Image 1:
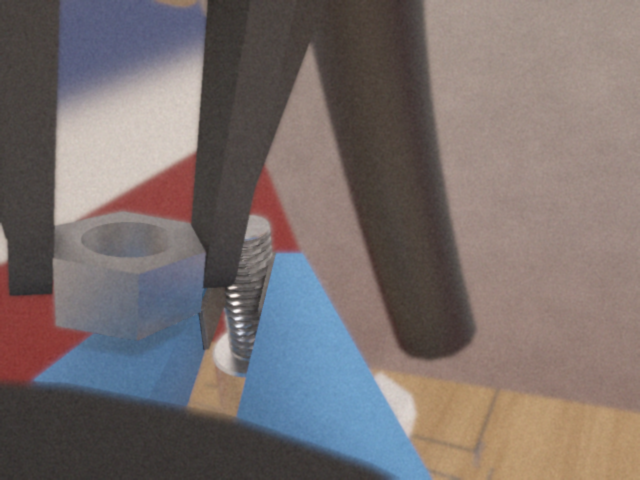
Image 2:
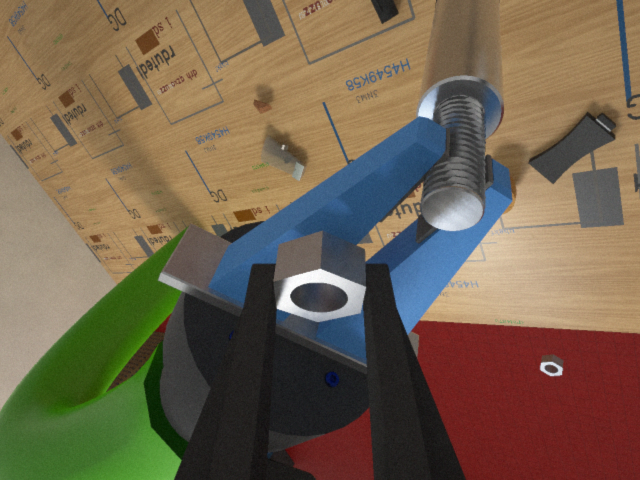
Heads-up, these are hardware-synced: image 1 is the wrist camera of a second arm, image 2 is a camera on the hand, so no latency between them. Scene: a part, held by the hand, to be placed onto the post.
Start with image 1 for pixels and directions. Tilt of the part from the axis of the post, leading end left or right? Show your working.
Leading end at (128, 300)
10 mm back along its center line: (129, 239)
If it were straight, that would be at (114, 241)
The difference has a component of 14.6 px right
At about 7.48 px/mm, that's 14.6 / 7.48 = 2.0 mm
Its tail end leans asin(2.0 / 10) = 12° that way, so its leading end points left
Final answer: Left

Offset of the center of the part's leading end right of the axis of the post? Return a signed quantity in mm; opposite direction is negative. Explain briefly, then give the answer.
Leading end at (128, 300), post at (242, 225)
Gap along the axis ≈ 2.0 mm
Pushed straight on, it lands at (131, 311)
Its miss has a component of 120.3 px left
Scale that way ≈ 5.77 px/mm
Offset = 120.3 / 5.77 = 20.8 mm
Final answer: -20.8

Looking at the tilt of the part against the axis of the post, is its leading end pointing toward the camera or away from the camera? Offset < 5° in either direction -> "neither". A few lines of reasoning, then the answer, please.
If it were straight, the part would be seen about 59° from end-on
It's seen about 60° from end-on
Its tail end leans 60 - 59 = 1° away from the camera, so its leading end points toward the camera
Final answer: neither

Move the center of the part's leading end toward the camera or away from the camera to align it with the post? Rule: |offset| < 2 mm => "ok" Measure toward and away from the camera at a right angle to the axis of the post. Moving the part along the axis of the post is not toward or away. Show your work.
Image 1: leading end at (128, 300), post at (242, 225)
Image 2: leading end at (321, 260), post at (451, 211)
Let g be the gap along the axis, d the offset away from image 1's camera, and s the offset to the right in image 1
s ≈ -20.8 mm
In image 1 it looks -9.5 mm out along the axis: 0.91 g + 0.42 d + 0.05 s = -9.5
In image 2 it looks 12.8 mm out along the axis: 0.71 g - 0.66 d + 0.24 s = 12.8
Solving: g = 2.1 mm, d = -24.7 mm
Final answer: Away
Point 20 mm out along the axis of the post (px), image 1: (232, 129)
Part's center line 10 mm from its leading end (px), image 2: (319, 297)
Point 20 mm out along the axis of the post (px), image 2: (445, 301)
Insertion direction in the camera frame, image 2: [0.25, -0.75, 0.61]
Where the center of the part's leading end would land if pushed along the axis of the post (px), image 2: (323, 253)

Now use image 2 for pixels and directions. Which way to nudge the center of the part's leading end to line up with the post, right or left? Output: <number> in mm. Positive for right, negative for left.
+24.1

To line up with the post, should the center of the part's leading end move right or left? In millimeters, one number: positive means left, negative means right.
-24.1
